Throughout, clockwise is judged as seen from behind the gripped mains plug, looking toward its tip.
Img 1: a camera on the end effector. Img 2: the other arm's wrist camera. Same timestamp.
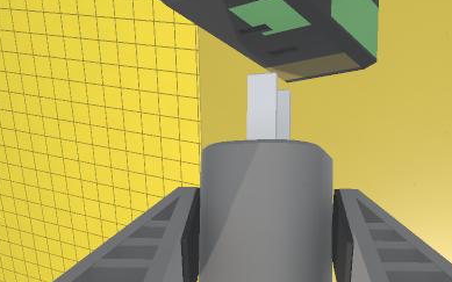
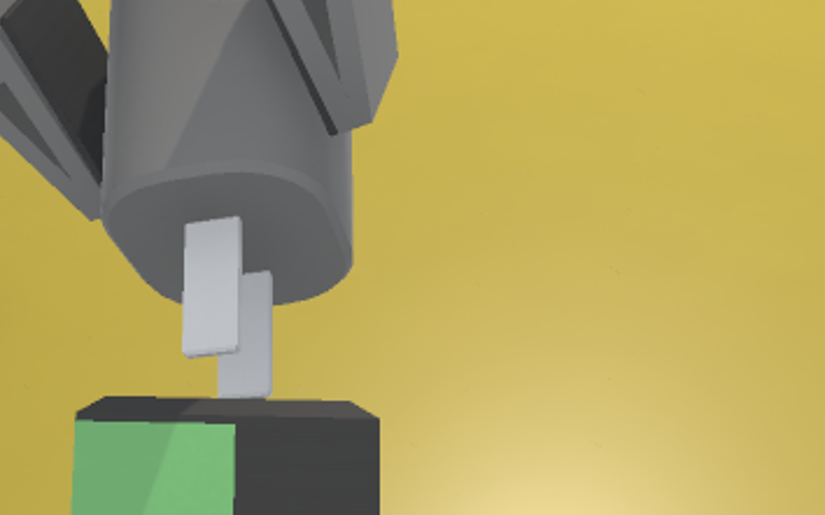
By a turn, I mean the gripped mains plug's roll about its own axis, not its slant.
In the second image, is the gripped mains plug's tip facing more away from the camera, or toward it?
Toward
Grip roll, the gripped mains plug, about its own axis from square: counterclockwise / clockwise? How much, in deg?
15.3 deg counterclockwise
